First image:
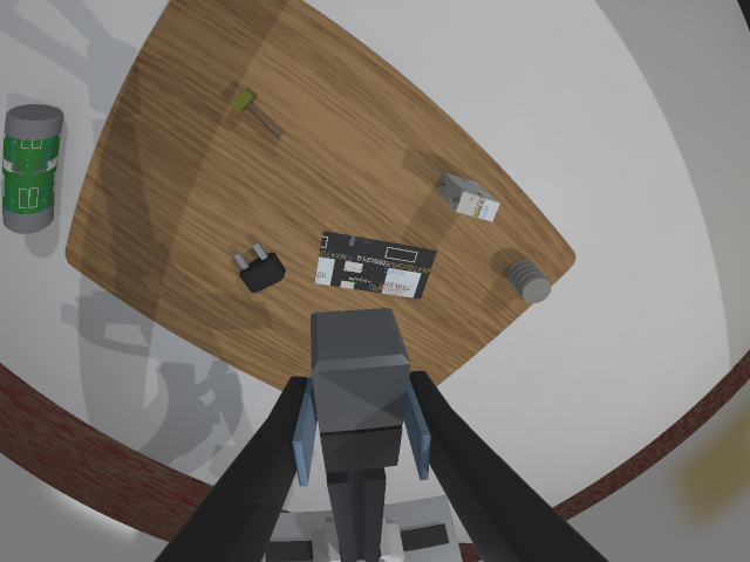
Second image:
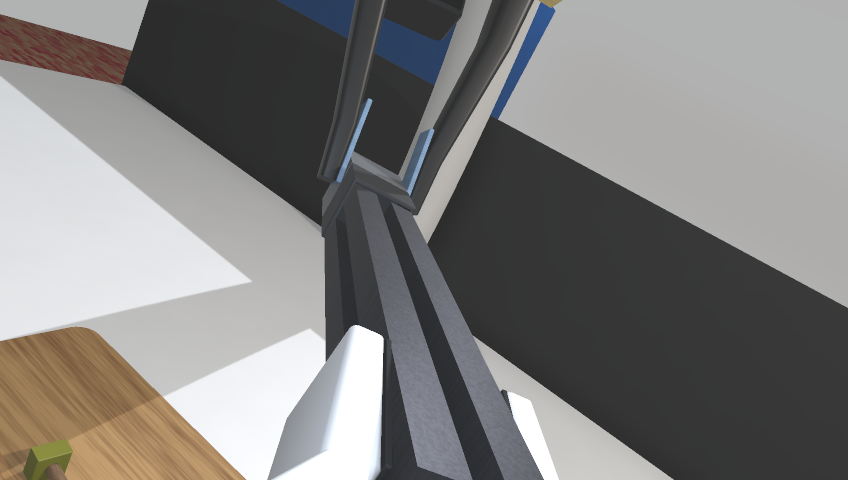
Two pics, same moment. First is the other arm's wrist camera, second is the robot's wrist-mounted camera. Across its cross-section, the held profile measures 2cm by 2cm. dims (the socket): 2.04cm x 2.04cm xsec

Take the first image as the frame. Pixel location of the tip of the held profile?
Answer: (353, 457)
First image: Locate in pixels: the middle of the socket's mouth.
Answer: (357, 442)
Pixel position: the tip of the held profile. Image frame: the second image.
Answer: (368, 225)
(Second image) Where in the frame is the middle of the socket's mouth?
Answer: (369, 222)
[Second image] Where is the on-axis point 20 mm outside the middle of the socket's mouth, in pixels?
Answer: (373, 244)
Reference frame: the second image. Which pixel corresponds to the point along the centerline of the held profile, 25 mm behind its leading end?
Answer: (375, 254)
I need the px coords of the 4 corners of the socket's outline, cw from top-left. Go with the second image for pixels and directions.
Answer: (356, 181), (411, 210), (380, 261), (326, 235)
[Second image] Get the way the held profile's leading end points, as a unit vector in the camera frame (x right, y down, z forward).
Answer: [-0.17, -0.34, 0.92]
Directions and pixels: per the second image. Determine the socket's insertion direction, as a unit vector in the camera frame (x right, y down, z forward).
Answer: [-0.16, -0.34, 0.93]
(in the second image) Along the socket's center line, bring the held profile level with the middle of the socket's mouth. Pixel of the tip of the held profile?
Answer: (366, 217)
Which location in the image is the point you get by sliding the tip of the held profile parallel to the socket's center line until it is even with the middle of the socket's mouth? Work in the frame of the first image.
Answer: (352, 445)
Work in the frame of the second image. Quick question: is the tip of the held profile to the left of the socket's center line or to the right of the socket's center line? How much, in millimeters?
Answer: 0.5 mm left
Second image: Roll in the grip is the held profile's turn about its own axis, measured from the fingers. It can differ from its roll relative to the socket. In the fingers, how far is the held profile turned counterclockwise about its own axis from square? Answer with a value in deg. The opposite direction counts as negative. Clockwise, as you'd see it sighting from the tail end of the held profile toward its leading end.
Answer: 0
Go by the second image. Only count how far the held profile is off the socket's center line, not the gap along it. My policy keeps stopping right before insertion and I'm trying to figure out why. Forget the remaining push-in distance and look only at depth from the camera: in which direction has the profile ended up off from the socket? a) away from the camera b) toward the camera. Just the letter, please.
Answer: b
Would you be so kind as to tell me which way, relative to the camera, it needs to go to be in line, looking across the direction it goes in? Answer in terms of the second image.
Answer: Away from the camera
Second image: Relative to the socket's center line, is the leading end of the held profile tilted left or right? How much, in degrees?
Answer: 0 degrees
